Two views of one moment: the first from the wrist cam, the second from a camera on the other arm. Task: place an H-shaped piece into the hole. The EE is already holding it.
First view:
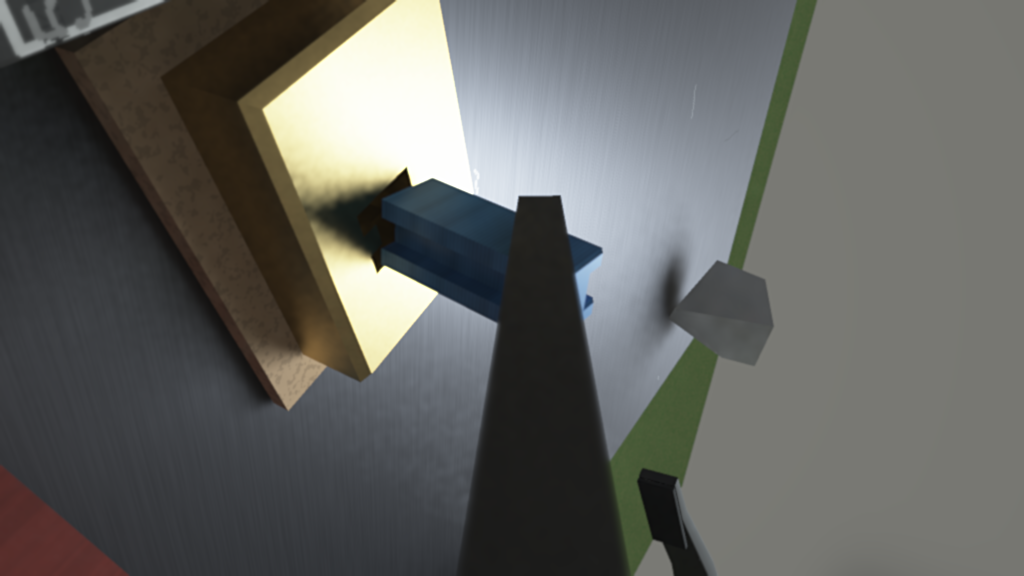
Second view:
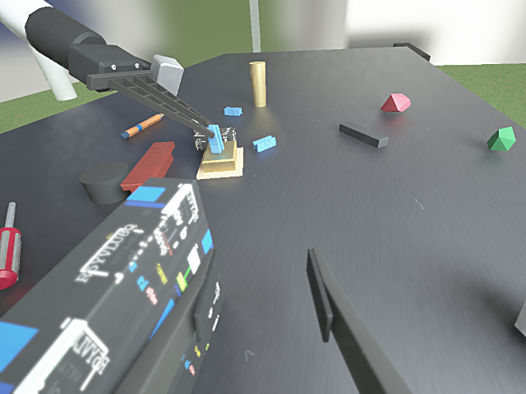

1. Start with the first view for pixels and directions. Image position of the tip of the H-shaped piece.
(404, 219)

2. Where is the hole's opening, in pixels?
(391, 220)

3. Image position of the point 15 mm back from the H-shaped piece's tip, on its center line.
(485, 256)

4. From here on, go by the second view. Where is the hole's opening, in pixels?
(216, 151)

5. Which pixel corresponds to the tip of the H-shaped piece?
(218, 151)

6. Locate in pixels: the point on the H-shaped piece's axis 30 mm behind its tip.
(211, 126)

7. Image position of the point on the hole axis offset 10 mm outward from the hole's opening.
(215, 143)

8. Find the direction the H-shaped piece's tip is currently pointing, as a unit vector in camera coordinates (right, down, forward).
[0.15, 0.80, 0.58]

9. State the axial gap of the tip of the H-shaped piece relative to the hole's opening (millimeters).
0.7 mm

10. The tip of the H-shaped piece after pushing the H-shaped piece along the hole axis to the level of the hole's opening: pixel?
(218, 152)

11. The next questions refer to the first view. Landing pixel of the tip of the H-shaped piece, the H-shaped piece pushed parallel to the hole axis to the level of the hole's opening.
(401, 218)

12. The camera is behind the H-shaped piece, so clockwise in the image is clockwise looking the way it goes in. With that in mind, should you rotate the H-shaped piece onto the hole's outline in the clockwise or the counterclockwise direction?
Rotate it in the counterclockwise direction.

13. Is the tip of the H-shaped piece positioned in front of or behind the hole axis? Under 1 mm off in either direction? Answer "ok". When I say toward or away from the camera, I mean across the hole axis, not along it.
Behind

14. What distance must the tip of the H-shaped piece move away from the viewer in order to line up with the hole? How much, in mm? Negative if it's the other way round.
-2.1

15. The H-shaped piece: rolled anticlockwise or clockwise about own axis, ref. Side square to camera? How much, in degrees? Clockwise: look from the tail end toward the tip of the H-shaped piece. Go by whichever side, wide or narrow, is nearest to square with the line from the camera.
Anticlockwise, 36°

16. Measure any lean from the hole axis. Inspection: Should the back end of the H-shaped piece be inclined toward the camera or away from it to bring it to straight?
The back end should be inclined 3° away from the camera.

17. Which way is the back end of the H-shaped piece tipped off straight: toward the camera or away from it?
The back end is tipped toward the camera.

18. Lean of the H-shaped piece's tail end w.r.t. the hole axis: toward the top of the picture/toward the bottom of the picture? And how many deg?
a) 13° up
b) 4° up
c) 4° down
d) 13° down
c

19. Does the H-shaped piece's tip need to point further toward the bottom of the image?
Yes

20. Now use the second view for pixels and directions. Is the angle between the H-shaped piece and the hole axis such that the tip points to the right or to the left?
Right

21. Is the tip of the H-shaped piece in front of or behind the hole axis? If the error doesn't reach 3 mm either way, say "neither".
neither
